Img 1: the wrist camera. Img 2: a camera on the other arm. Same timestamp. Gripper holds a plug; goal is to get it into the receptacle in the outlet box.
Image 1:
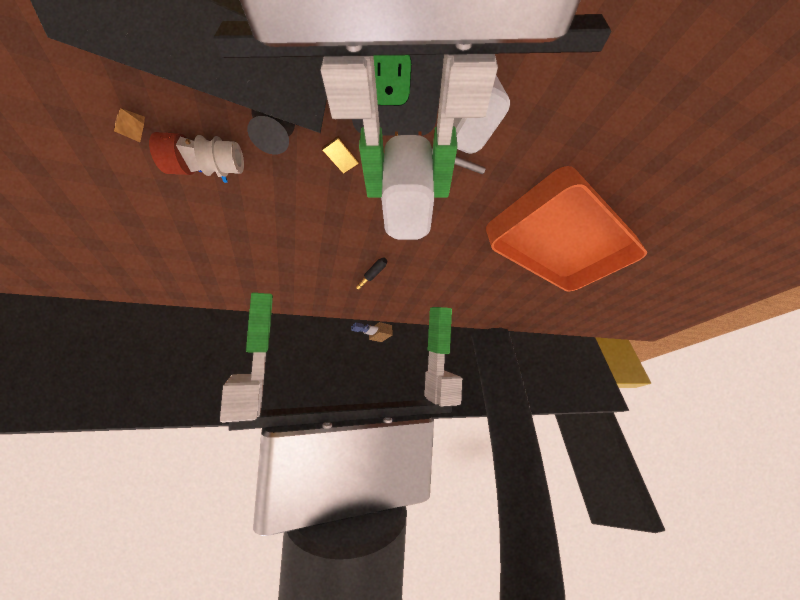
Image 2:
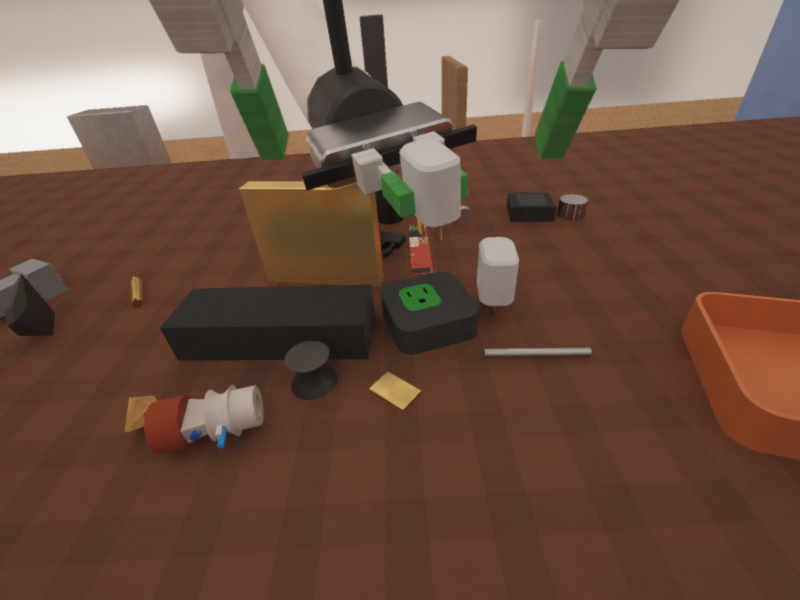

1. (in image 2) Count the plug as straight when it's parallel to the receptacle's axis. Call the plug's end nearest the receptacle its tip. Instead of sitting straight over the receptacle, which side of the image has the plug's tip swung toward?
Right
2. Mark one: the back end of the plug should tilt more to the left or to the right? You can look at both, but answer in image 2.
right
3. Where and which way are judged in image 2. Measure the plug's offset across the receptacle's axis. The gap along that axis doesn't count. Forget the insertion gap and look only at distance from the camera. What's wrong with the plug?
Too close to the camera.
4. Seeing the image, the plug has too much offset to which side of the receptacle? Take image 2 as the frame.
The right
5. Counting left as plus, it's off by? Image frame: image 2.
-10.9 mm
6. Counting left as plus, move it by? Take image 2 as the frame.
10.9 mm
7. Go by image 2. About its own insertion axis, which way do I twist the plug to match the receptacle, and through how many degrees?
Clockwise, through 4 degrees.
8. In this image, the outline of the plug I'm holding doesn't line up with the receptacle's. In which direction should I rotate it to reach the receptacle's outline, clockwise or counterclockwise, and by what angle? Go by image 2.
Clockwise, 4°.
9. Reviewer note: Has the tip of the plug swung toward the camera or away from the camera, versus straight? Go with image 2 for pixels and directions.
The tip has swung 8° away from the camera.
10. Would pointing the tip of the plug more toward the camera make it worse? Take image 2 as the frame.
No
